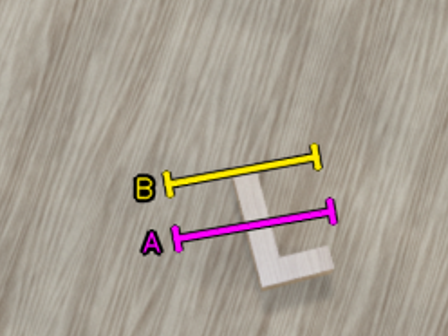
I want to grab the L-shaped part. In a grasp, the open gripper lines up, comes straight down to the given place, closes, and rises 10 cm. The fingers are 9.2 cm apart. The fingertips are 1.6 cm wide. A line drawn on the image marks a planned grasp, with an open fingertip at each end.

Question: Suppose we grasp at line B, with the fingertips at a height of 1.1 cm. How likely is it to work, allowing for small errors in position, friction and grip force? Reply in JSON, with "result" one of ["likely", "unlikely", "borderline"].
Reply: {"result": "likely"}
